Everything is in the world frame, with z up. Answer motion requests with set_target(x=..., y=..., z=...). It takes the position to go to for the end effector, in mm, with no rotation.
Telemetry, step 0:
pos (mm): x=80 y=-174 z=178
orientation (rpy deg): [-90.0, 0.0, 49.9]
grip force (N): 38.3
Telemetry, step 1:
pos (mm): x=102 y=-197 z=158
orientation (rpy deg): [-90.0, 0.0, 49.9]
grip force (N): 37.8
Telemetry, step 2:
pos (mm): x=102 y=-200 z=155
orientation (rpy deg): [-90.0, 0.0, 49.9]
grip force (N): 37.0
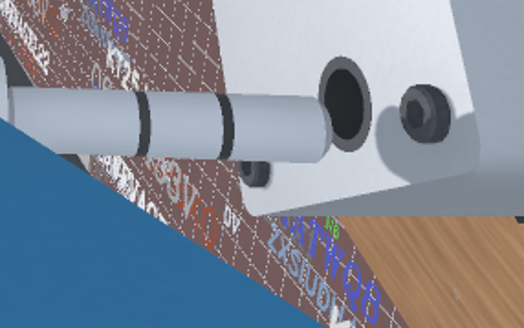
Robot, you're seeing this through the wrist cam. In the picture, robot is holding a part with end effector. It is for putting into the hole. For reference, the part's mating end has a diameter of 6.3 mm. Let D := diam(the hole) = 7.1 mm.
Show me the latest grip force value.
37.0 N
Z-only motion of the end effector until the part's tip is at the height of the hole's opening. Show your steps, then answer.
Now at x=102 y=-200 z=155
Move by x=0 y=0 z=-5
x: 102 + 0 = 102
y: -200 + 0 = -200
z: 155 - 5 = 150
Answer: set_target(x=102, y=-200, z=150)
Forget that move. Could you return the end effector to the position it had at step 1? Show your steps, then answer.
Now at x=102 y=-200 z=155
Move by x=0 y=3 z=3
x: 102 + 0 = 102
y: -200 + 3 = -197
z: 155 + 3 = 158
Answer: set_target(x=102, y=-197, z=158)
